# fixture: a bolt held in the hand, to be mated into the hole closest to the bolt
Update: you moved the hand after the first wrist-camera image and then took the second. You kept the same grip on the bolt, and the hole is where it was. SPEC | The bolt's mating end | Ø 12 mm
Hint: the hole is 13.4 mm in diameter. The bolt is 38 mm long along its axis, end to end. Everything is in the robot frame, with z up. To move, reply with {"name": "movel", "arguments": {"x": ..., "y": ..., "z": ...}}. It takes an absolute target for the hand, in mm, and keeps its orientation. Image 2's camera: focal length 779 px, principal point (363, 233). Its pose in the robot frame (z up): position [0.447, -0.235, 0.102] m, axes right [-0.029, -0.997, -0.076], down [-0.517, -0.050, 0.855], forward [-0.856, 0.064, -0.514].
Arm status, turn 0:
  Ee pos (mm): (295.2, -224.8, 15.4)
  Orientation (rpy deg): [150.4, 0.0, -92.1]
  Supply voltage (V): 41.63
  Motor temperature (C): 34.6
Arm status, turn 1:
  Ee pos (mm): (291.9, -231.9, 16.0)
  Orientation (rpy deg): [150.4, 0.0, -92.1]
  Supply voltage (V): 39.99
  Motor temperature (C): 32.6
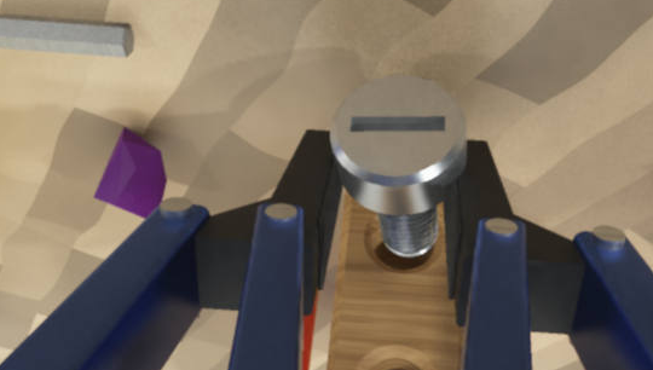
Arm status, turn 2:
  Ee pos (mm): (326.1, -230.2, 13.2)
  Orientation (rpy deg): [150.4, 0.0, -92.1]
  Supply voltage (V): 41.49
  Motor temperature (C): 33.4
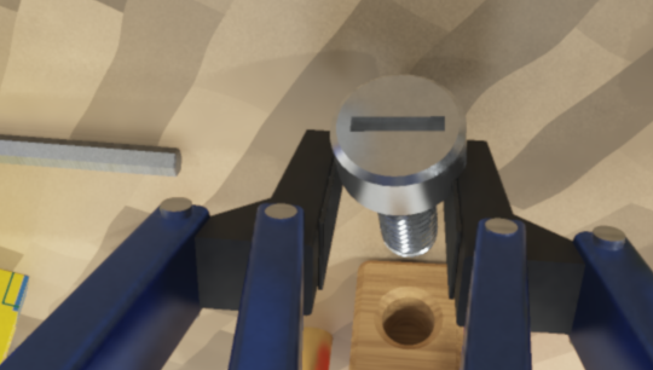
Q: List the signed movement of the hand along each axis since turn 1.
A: (34.2, 1.7, -2.8)

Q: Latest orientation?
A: [150.4, 0.0, -92.1]

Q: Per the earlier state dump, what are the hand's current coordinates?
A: (326.1, -230.2, 13.2)

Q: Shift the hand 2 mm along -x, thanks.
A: {"name": "movel", "arguments": {"x": 324.1, "y": -230.2, "z": 13.2}}
